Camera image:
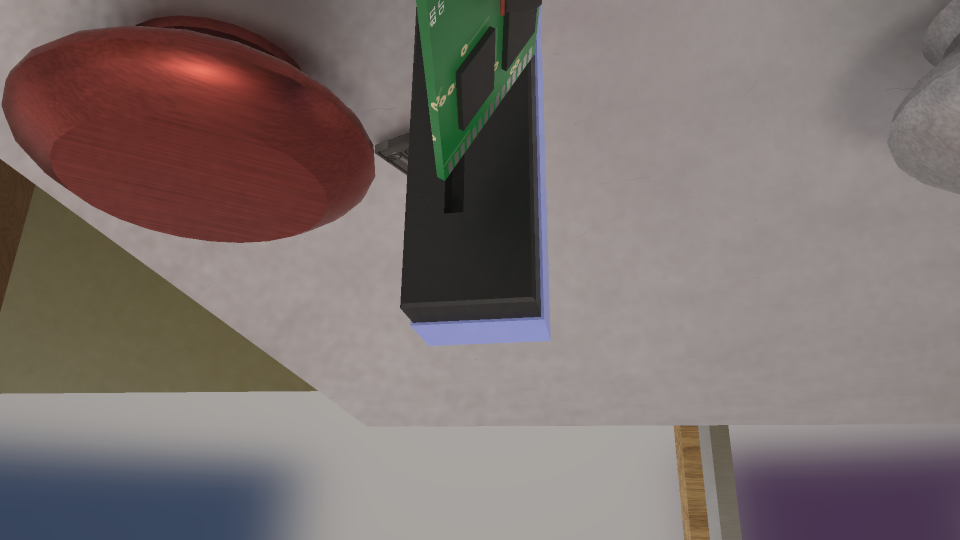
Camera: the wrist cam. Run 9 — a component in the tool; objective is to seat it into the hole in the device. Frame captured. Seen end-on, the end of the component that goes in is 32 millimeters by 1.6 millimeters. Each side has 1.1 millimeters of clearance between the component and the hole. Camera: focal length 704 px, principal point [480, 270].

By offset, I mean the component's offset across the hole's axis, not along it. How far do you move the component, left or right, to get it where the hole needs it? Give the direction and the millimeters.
7.0 mm left
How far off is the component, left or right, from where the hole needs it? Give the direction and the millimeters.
7.0 mm right
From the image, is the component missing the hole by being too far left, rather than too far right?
No
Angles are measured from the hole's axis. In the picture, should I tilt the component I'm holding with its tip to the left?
No
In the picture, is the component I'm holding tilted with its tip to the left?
Yes
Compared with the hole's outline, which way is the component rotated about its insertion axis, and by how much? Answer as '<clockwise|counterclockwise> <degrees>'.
clockwise 30.7
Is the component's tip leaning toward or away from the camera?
It's leaning away from the camera.
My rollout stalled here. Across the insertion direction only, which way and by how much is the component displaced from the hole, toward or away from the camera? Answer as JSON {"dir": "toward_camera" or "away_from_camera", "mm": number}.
{"dir": "toward_camera", "mm": 3.2}
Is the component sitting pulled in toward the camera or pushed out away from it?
Pulled in toward the camera, 3.2 mm.
